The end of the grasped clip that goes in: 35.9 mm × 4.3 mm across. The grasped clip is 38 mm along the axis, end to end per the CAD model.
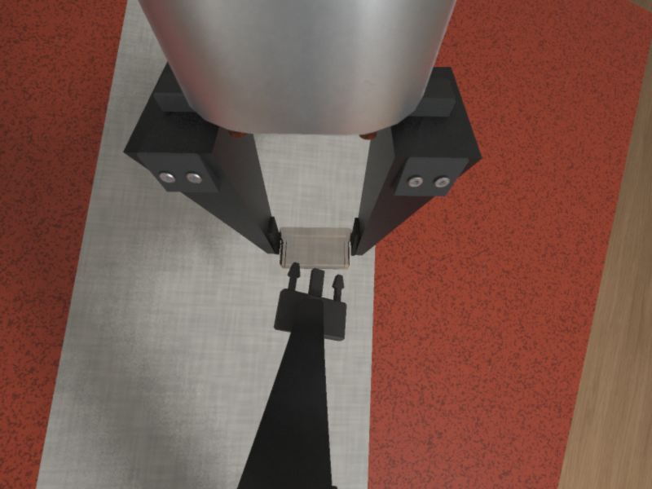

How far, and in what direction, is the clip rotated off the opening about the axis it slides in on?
25 degrees clockwise
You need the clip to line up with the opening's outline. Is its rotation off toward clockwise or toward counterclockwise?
It's off toward clockwise.
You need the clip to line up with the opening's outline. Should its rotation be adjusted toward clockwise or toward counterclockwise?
It should be adjusted toward counterclockwise.
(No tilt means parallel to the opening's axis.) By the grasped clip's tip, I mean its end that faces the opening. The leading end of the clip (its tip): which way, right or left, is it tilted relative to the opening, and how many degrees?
Right, 5°
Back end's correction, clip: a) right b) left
a
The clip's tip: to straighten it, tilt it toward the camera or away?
Toward, by 9°.
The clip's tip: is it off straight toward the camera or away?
Away, by 9°.
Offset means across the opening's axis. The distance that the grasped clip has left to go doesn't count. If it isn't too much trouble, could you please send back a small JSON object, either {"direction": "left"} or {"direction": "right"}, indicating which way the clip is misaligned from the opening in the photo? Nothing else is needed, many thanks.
{"direction": "right"}
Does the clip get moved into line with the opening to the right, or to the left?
left
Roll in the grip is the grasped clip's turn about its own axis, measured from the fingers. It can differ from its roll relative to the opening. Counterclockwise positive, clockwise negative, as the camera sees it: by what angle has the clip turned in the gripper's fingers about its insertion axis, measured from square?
-25°
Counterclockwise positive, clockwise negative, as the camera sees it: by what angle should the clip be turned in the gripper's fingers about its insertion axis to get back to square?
25°
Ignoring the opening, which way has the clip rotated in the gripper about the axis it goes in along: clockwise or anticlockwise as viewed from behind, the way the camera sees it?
clockwise
